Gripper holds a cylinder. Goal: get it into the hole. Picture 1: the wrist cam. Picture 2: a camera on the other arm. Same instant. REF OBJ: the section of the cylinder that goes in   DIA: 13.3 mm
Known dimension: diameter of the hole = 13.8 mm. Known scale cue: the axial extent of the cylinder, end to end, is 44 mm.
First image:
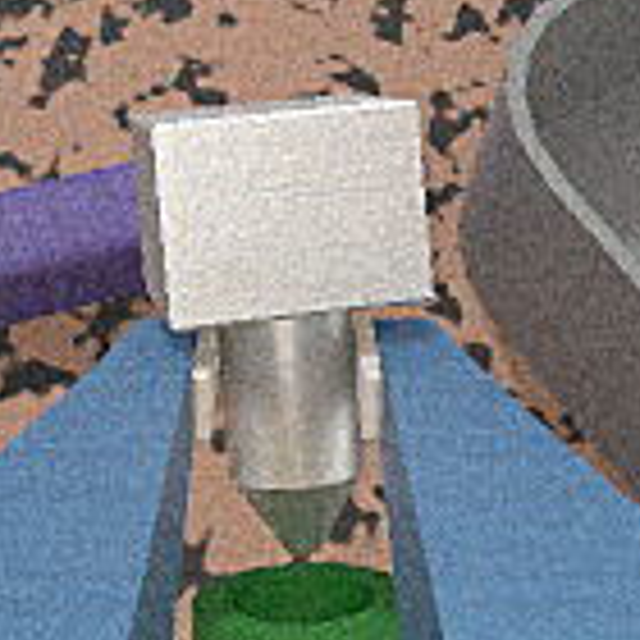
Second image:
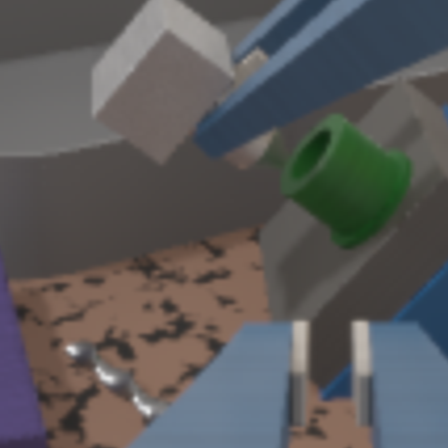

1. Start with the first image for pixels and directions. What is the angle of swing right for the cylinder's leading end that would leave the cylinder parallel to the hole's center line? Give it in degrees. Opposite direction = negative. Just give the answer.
-2.8

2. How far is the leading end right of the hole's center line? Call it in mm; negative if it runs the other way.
0.3

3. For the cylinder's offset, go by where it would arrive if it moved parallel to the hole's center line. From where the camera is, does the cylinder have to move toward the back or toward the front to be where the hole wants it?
front

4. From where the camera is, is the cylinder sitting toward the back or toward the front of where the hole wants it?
back
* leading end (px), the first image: (304, 550)
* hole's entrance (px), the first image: (303, 598)
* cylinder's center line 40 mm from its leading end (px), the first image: (267, 145)
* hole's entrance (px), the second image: (311, 154)
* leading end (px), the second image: (284, 163)
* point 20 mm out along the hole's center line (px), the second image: (241, 101)
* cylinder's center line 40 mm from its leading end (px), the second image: (140, 59)
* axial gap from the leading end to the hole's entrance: 2.8 mm
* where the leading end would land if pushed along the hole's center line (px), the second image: (293, 170)
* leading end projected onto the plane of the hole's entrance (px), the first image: (305, 577)

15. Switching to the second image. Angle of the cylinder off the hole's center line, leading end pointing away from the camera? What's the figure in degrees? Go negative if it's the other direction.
2.5

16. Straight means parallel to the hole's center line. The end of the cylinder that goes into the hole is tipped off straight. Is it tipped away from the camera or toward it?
away
